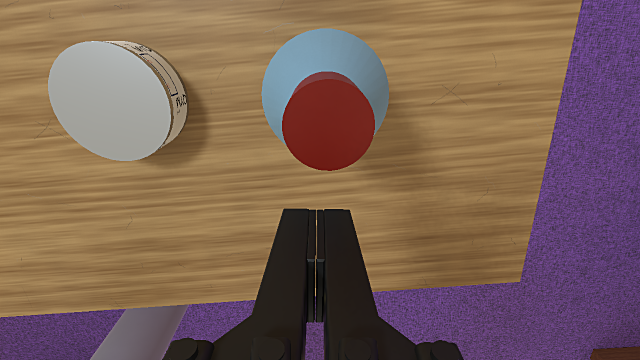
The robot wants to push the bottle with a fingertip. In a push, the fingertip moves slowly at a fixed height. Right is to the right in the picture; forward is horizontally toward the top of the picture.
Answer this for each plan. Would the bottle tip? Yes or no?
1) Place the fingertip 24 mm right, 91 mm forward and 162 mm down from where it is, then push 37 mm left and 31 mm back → No
